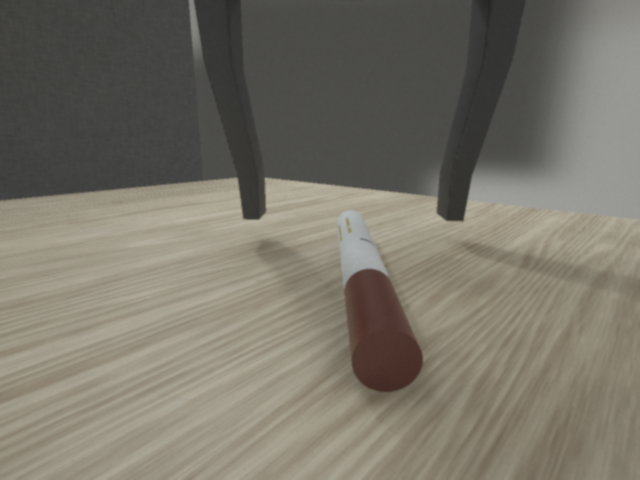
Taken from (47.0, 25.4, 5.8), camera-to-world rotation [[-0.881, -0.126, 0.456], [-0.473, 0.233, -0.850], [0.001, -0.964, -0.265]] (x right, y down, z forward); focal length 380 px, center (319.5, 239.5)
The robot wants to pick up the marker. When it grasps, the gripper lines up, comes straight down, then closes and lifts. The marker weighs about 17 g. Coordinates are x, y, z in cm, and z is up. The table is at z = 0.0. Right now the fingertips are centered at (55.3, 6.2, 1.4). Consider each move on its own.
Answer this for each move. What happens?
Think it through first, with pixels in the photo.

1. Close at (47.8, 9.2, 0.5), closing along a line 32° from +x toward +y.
Open fingertips: (369, 271) and (605, 266)
Their height above the table: 0.5 cm
Way in: a finger hits the marker at (359, 238).
Answer: A finger hits the marker on the way in.

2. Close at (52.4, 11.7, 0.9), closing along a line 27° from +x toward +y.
Open fingertips: (239, 260) and (485, 262)
Their height above the table: 0.9 cm
Way in: clear.
The fingers overlap it by 0.7 cm from their tips.
Width at the pads: 1.5 cm
Once gripped, the pads press on it about 5° from head-on.
Weight: about 17 g
Center of mass: (360, 262), 0.0 cm horizontally from the middle of where it's gripped
The pads can hold that.
Answer: It's held firmly, and lifts cleanly.
